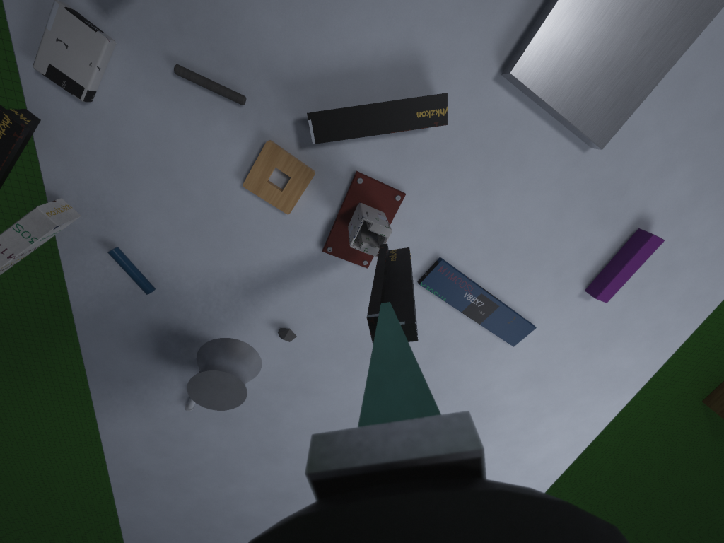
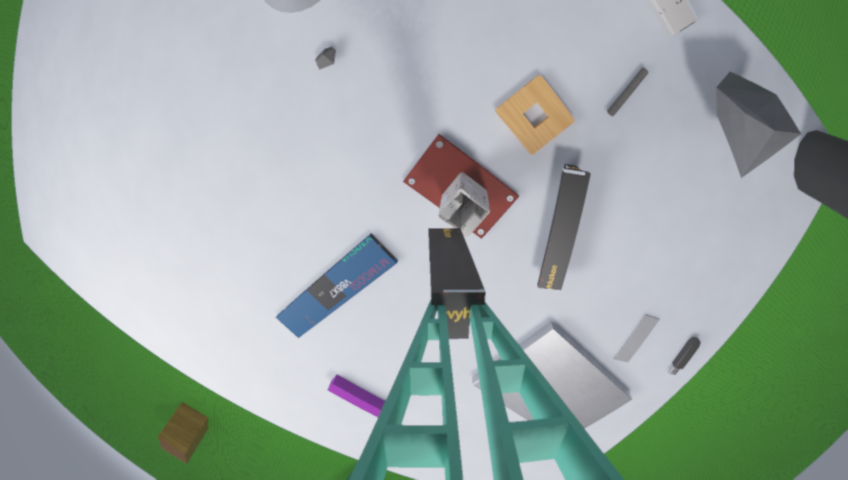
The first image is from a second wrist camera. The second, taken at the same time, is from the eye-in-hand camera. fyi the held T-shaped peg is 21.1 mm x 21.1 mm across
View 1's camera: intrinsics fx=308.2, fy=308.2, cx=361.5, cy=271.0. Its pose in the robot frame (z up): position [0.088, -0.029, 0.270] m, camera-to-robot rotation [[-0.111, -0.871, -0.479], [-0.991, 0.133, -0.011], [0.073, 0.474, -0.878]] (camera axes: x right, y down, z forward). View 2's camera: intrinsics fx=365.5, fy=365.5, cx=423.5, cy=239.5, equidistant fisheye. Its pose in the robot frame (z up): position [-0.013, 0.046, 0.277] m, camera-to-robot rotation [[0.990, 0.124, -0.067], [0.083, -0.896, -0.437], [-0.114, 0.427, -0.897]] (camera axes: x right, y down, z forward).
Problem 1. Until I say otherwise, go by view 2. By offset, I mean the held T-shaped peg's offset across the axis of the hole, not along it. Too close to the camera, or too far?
Too far.
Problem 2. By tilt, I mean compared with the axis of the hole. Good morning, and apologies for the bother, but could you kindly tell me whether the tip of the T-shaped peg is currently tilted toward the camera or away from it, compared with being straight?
Away
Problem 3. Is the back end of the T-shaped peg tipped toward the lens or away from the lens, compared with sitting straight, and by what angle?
Toward the lens, 10°
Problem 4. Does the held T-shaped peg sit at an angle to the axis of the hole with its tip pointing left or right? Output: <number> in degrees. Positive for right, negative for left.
-6
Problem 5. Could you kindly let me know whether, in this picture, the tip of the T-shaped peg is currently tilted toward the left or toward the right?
The tip is tilted toward the left.
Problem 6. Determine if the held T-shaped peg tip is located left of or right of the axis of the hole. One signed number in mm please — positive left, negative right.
11
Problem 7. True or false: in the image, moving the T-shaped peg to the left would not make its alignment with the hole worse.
False
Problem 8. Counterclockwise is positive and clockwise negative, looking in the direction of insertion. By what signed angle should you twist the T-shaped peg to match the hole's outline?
-36°
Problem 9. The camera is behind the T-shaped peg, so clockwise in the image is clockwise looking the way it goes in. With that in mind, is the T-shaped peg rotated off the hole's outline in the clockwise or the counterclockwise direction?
It's rotated off in the counterclockwise direction.
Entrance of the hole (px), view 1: (370, 238)
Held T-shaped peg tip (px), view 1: (396, 255)
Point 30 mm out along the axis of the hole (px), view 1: (375, 255)
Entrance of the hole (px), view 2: (463, 213)
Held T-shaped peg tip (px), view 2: (444, 243)
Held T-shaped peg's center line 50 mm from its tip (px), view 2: (449, 270)
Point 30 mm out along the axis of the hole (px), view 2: (463, 231)
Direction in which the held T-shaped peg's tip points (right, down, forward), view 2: [0.00, -0.27, 0.96]
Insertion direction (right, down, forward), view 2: [0.11, -0.43, 0.90]
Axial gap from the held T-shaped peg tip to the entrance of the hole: 14 mm
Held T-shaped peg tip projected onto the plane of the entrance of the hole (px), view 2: (445, 234)
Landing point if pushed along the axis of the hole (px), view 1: (393, 247)
